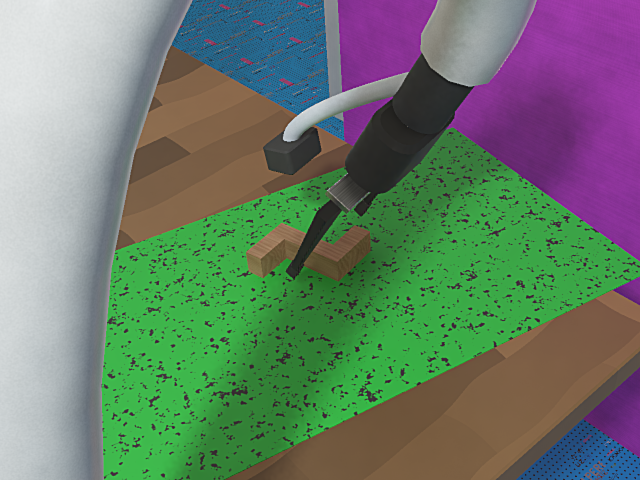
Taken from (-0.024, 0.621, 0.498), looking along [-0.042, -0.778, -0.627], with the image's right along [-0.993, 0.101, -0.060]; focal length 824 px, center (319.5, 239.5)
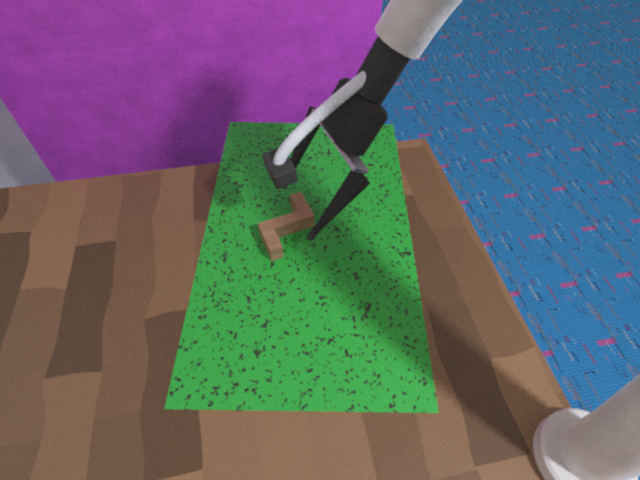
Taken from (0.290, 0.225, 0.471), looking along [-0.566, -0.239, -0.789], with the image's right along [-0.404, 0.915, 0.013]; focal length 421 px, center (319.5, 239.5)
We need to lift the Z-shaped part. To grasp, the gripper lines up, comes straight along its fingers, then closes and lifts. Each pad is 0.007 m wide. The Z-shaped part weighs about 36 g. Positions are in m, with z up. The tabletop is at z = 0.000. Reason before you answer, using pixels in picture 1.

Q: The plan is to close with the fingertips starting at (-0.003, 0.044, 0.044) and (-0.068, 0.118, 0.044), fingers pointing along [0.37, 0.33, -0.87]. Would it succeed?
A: Open fingertips: (261, 237) and (344, 283)
Their height above the table: 0.044 m
Way in: clear.
Between the pads: nothing. They close 0.039 m to the side of it.
Answer: No
